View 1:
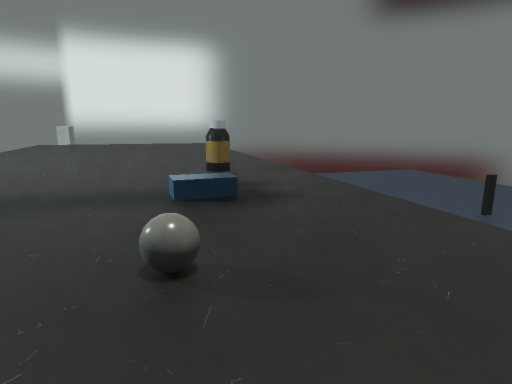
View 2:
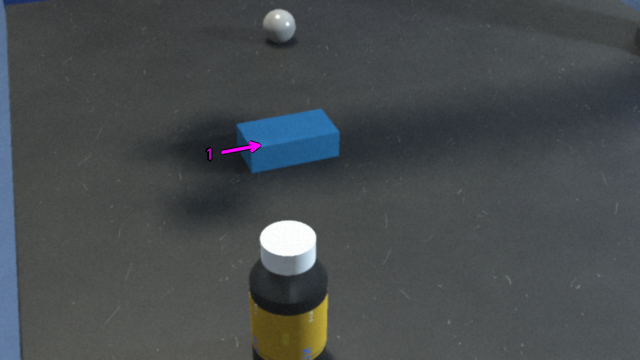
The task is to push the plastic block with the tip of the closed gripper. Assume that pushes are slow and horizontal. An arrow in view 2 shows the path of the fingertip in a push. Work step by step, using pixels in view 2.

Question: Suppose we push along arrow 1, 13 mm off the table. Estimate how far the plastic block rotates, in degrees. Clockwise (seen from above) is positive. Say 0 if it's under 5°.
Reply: Center of mass: (287, 140)
Path: (222, 152) to (258, 145)
Looking along the push, its line passes 3 mm right of the center of mass.
That leaves almost no lever to turn it.
Answer: 0
